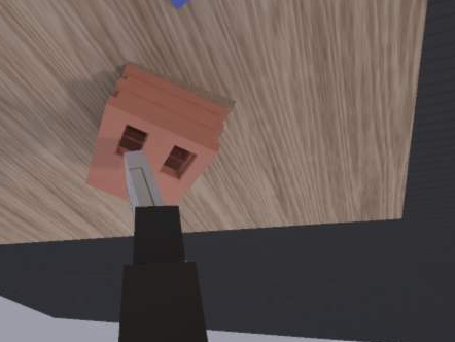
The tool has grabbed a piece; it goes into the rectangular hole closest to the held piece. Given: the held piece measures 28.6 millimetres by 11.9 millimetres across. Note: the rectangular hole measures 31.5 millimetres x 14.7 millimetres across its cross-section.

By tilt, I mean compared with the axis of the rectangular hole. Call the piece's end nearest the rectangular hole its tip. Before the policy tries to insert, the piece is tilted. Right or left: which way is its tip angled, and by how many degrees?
Left, 19.6 degrees
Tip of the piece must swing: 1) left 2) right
2
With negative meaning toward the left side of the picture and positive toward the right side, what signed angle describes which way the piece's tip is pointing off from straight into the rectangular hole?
-19.6°
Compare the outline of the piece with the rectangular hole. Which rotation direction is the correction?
Clockwise
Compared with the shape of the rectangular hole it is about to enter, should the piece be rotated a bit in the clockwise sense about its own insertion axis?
Yes
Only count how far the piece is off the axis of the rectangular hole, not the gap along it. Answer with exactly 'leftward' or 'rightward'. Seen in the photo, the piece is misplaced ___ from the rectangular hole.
rightward
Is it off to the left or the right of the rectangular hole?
right
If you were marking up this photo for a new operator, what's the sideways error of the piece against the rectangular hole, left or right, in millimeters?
Right, 9.1 mm
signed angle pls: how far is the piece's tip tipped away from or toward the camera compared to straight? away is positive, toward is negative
+28.7°
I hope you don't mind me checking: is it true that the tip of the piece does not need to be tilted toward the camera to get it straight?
No
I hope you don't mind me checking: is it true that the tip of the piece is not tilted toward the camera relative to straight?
Yes
